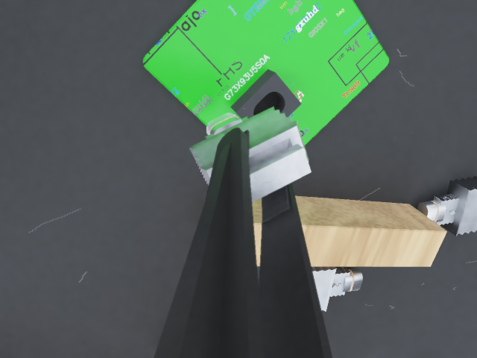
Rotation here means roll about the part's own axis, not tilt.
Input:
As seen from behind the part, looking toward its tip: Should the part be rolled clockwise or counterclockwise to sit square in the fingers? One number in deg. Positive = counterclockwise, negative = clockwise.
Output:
21
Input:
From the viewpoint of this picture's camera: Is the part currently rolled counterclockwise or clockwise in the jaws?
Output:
Clockwise
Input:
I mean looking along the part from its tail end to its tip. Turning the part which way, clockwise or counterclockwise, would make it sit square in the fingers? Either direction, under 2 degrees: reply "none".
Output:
Counterclockwise
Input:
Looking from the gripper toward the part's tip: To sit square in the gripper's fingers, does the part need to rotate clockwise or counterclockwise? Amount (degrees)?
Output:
Counterclockwise, 21 degrees
